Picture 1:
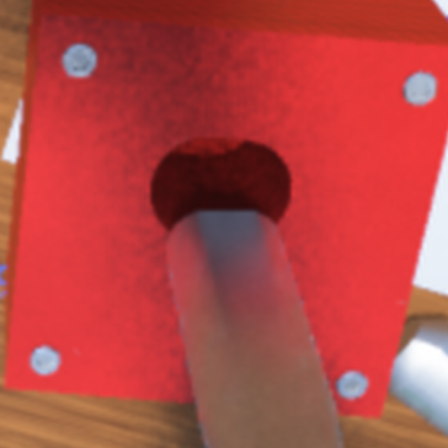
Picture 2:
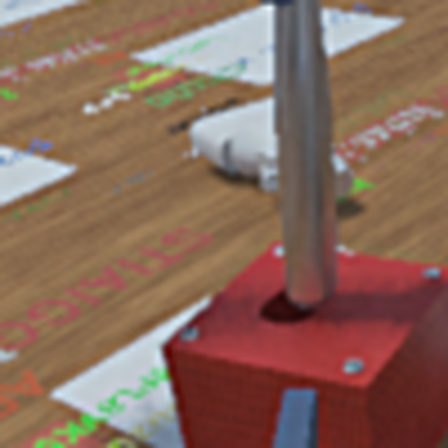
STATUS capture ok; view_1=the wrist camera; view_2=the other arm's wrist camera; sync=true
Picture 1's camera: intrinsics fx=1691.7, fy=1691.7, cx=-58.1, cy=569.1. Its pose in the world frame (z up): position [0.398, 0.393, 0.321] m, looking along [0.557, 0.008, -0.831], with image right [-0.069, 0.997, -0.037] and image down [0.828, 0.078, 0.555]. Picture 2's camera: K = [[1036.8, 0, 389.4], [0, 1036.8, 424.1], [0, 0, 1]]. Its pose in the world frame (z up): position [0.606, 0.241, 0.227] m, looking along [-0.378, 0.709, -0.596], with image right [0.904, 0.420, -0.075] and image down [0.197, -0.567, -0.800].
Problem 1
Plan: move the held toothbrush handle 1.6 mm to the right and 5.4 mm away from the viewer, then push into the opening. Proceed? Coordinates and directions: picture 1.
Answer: No. That move goes the wrong way. Swing the held toothbrush handle's back end 4° toward the viewer, pivoting on its leading end. Roll it 4° clockwise, as seen from its back end. Shift the held toothbrush handle 1.6 mm to the right and 5.4 mm toward the viewer. Then slide it straight in.
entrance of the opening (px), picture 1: [220, 191]
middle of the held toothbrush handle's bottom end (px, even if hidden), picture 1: [219, 234]
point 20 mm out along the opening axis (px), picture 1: [236, 249]
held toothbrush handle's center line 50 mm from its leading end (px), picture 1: [271, 432]
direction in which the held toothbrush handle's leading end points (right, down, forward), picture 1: [0.01, -0.61, 0.79]
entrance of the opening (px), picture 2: [293, 304]
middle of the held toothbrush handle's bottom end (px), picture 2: [313, 300]
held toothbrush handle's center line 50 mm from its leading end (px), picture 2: [302, 98]
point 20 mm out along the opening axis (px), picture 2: [282, 230]
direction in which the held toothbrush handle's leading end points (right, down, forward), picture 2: [0.01, 0.80, 0.60]
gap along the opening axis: 1.7 mm
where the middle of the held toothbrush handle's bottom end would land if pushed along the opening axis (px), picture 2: [314, 306]
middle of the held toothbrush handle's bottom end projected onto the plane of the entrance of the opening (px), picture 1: [218, 229]
